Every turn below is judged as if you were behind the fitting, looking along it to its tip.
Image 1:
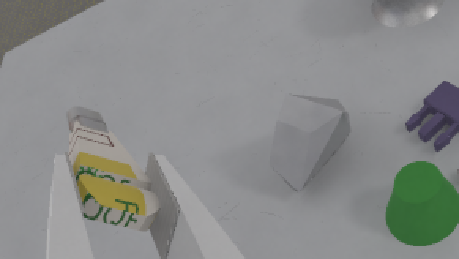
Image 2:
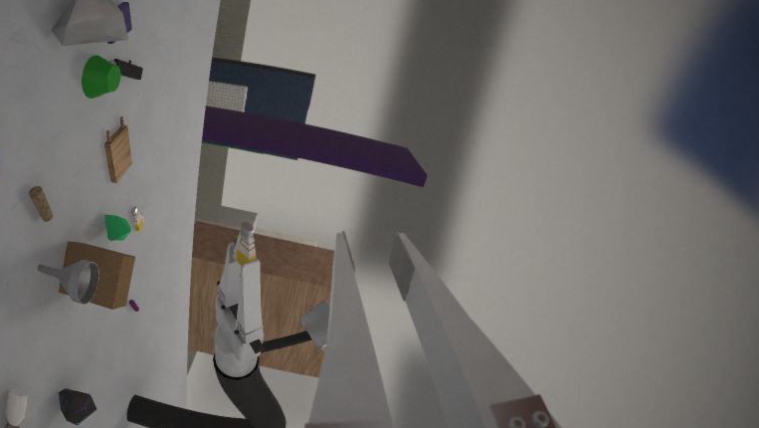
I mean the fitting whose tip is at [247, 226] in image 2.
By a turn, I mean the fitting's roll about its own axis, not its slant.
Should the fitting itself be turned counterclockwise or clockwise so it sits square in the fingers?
counterclockwise
